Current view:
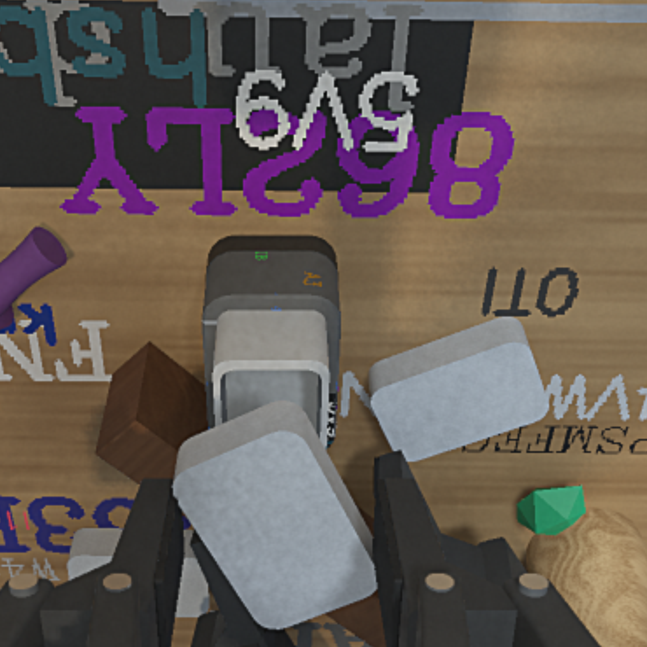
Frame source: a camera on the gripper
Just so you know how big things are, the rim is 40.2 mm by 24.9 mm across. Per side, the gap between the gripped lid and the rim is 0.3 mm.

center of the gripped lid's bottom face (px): (278, 501)
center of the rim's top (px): (271, 434)
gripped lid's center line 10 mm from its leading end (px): (279, 530)
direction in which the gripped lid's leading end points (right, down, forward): [0.00, -0.53, 0.85]
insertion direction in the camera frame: [0.00, -0.66, 0.75]
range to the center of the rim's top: 22.1 cm
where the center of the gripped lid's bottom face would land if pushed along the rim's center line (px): (278, 431)
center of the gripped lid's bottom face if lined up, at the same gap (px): (270, 504)
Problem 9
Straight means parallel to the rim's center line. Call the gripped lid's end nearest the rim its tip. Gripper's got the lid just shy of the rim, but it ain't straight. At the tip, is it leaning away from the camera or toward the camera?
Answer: Away
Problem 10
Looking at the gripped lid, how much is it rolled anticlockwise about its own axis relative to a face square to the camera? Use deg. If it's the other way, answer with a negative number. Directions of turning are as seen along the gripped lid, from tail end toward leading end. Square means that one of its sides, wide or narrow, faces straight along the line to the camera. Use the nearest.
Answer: 25.9
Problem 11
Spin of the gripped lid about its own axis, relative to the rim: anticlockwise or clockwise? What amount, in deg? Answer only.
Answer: anticlockwise, 26.1 degrees
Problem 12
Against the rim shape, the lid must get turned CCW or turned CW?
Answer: CW
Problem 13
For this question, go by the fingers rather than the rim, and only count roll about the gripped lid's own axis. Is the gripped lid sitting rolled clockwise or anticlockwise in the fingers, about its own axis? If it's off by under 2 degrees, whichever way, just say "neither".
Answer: anticlockwise
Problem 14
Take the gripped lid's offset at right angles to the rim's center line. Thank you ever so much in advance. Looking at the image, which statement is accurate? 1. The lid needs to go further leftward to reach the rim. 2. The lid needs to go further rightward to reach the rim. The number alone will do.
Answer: 1
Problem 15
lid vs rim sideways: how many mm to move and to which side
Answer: 1.7 mm, left
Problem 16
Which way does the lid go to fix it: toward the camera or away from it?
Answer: Away from the camera, 0.9 mm.
